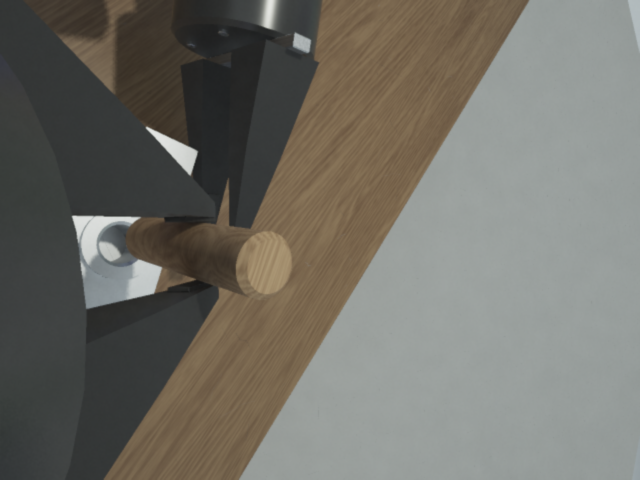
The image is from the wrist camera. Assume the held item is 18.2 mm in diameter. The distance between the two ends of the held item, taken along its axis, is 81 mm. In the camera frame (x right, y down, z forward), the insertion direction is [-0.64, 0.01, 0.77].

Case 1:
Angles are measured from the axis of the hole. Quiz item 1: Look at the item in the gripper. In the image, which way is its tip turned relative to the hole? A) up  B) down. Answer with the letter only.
A
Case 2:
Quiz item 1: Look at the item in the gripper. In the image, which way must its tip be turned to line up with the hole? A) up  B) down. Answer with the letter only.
B
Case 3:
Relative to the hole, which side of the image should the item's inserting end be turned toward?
Right
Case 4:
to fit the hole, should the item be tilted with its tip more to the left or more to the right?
right
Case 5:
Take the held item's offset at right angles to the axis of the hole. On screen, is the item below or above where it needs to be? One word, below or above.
above
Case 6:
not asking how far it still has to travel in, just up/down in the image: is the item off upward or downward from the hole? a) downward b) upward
b
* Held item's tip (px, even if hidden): x=147, y=238
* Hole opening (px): x=121, y=243
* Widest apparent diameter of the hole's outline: 42 px
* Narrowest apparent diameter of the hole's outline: 39 px
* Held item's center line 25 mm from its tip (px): x=174, y=244
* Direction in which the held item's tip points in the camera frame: [-0.69, -0.09, 0.72]
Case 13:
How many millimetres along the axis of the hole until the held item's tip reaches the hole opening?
Can't tell exactly from nearly end-on: roughly 20 to 42 mm. A side view would help.
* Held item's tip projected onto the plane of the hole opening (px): x=122, y=238
